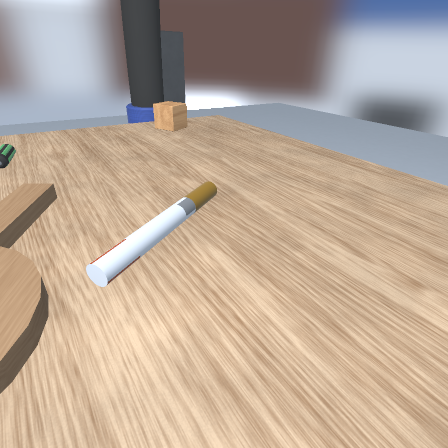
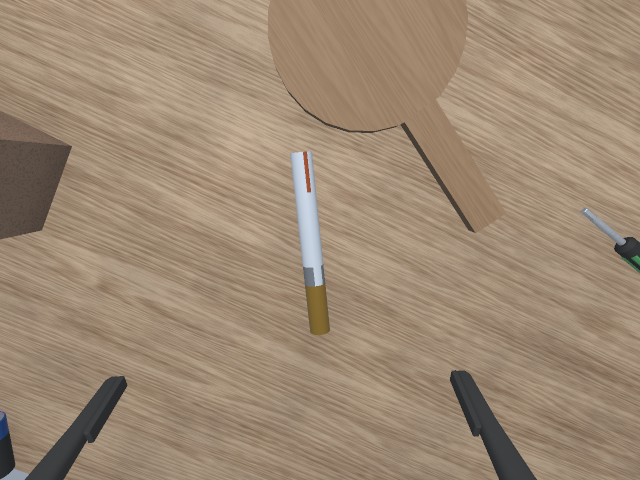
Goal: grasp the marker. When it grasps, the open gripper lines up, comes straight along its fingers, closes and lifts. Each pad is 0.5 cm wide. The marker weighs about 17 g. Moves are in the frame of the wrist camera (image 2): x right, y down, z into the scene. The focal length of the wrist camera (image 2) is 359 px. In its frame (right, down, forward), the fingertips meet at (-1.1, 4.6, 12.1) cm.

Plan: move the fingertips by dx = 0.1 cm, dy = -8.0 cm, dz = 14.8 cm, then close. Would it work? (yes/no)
yes

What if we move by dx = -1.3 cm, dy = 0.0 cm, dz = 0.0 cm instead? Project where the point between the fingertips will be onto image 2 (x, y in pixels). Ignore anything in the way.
(248, 377)

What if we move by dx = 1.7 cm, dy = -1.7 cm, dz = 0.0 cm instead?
(337, 325)
